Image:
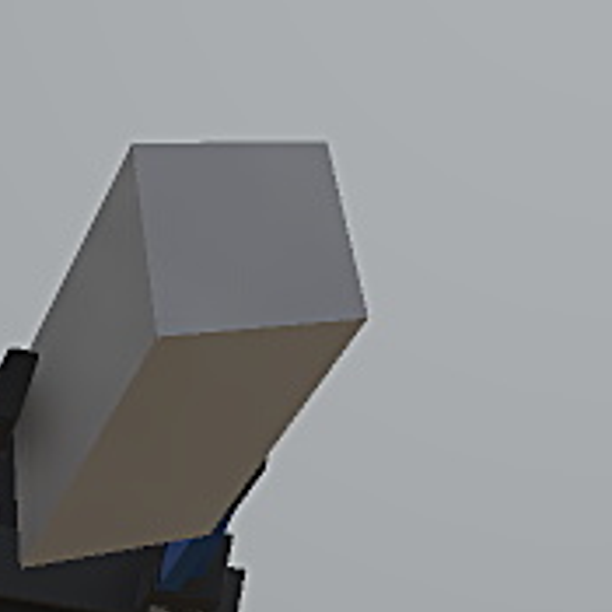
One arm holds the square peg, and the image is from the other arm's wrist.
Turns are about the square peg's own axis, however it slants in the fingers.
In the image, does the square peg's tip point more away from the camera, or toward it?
toward
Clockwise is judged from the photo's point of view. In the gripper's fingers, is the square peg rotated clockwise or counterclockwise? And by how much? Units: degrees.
counterclockwise, 20°
